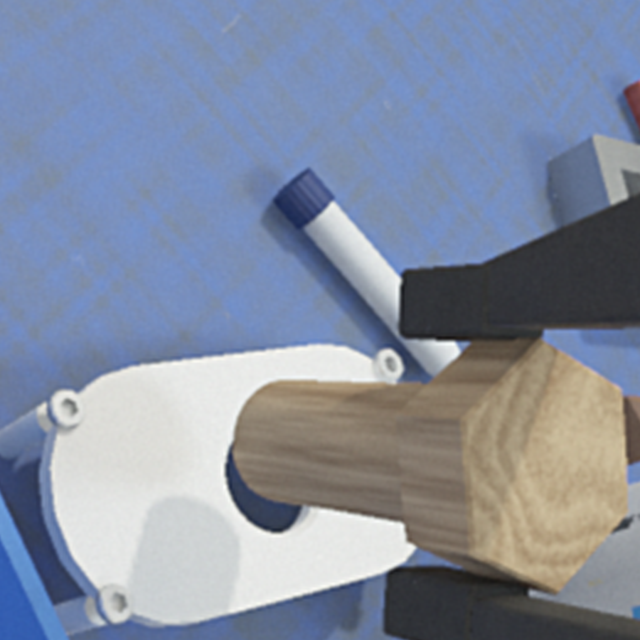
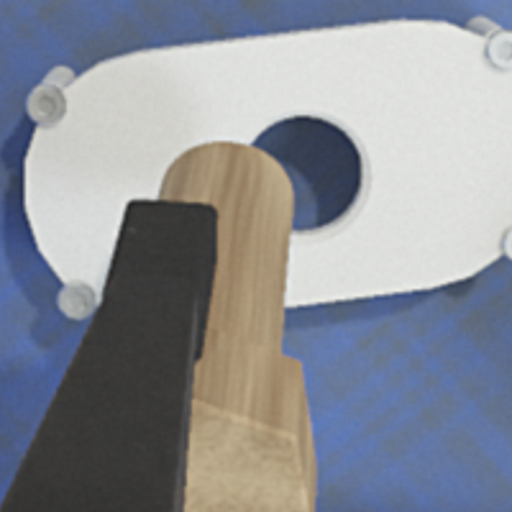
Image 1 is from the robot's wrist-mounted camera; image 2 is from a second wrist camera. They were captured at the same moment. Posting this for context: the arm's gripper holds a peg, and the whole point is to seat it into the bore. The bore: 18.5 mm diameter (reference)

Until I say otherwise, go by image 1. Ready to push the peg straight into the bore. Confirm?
Not yet. Swing the peg's rear end 16 degrees up in the image and 11 degrees away from the camera, pivoting on its tip. Move the peg 0.5 cm down in the image and 1.1 cm away from the camera. Then guide it straight in.
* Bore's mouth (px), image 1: (274, 477)
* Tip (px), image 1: (284, 440)
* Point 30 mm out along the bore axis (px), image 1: (395, 428)
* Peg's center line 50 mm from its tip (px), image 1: (512, 464)
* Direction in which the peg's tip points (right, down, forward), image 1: [-0.41, -0.03, 0.91]
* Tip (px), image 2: (226, 199)
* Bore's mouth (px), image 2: (303, 177)
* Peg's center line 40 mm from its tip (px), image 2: (195, 392)
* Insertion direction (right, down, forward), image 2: [-0.16, -0.22, 0.96]
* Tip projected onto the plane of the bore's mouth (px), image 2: (224, 168)
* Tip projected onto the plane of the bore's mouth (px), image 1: (215, 470)

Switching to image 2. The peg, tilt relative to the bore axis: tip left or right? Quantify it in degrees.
Right, 6 degrees

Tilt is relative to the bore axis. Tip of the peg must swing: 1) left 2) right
1

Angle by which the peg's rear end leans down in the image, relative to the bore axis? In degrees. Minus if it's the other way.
18
